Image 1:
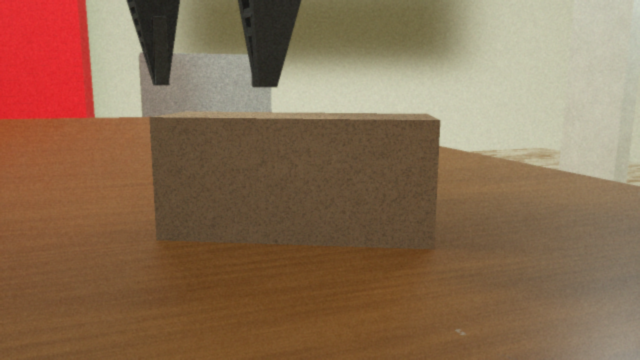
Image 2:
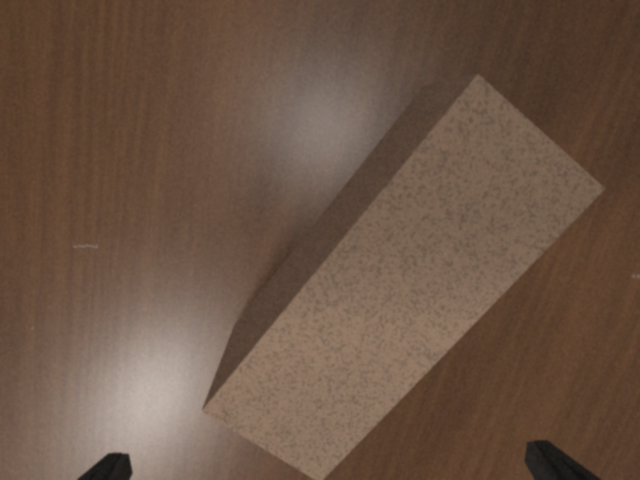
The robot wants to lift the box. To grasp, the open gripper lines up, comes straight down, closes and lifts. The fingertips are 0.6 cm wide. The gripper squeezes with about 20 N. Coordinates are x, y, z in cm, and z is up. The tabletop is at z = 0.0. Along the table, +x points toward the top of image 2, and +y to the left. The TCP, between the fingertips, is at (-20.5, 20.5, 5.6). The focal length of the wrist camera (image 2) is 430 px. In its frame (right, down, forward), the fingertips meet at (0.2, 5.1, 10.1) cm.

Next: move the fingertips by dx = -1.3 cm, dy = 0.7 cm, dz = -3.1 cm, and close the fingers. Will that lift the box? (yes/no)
no

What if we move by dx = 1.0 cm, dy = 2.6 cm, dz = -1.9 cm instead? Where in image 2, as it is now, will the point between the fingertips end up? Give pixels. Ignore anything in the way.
(231, 373)

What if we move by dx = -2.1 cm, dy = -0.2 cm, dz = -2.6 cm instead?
(331, 447)
